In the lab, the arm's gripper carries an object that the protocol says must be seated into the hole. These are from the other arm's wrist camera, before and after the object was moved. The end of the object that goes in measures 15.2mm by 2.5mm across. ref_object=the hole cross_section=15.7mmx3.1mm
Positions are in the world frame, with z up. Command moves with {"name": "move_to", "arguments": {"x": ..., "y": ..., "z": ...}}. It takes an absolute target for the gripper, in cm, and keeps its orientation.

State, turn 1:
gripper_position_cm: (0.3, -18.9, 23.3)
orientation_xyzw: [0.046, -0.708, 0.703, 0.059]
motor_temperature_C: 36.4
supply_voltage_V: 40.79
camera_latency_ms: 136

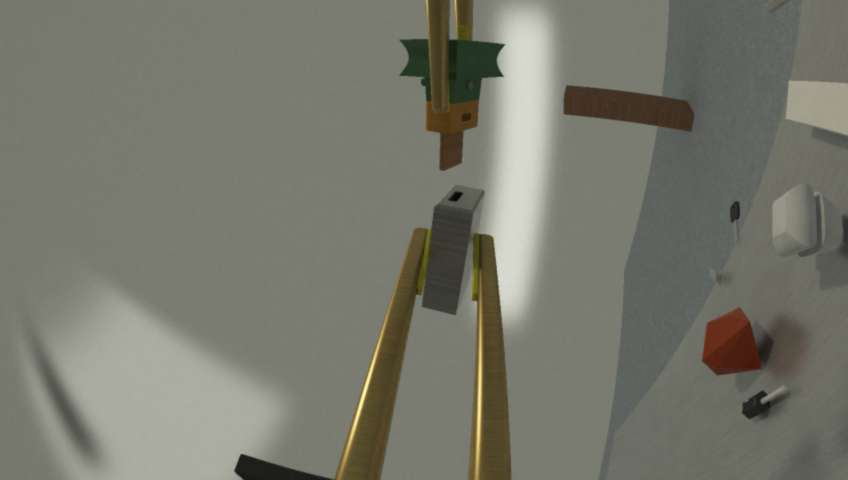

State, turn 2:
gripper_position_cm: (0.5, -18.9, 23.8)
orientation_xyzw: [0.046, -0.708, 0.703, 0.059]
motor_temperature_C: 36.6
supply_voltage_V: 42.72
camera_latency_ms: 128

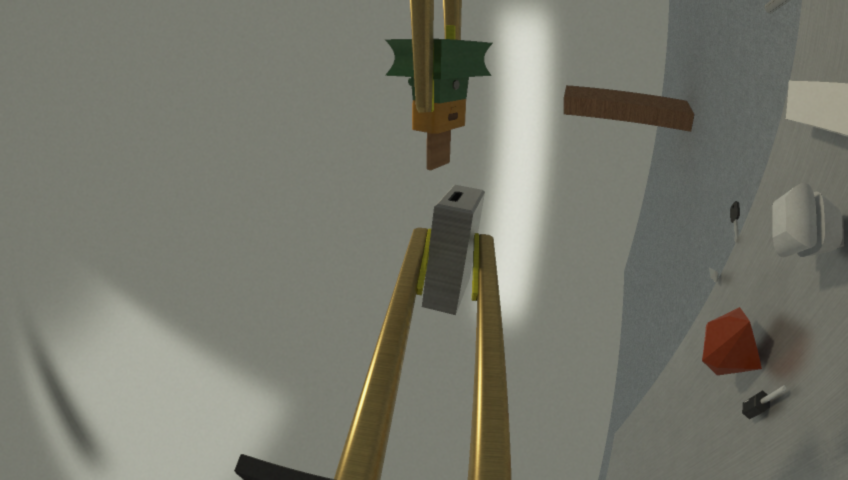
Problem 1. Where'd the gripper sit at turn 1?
(0.3, -18.9, 23.3)
